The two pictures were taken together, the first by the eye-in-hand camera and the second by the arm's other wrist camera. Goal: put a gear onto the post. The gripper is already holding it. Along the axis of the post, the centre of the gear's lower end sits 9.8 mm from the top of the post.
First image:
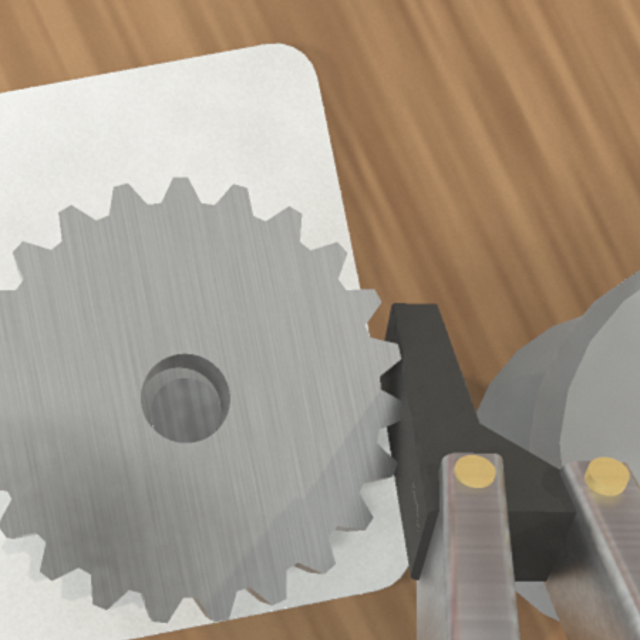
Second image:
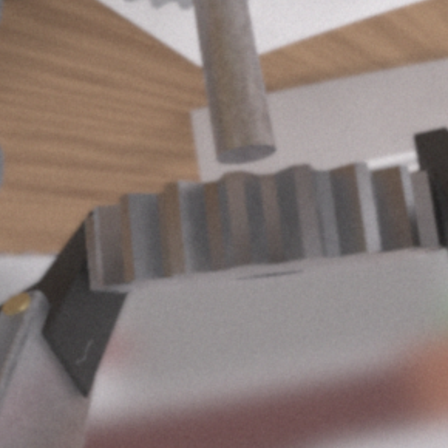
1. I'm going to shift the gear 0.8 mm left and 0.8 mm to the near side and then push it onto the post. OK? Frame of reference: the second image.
Not yet. That move goes the wrong way. Tilt the gear's back end 4° right, pivoting on its leading end. Shift the gear 0.8 mm left and 0.8 mm to the far side. Then slide it straight on.
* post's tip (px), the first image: (185, 413)
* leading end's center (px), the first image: (179, 409)
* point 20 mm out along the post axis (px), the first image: (186, 394)
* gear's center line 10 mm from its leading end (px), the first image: (185, 399)
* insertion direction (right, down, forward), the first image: [-0.02, 0.04, 1.00]
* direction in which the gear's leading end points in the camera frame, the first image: [-0.09, 0.05, 0.99]
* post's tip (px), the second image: (246, 154)
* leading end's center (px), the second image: (261, 210)
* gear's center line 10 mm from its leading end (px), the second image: (268, 271)
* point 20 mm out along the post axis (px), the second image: (268, 273)
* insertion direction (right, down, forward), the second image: [-0.20, -0.96, 0.21]
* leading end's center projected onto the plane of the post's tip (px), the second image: (250, 152)
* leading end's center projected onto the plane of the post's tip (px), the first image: (179, 417)
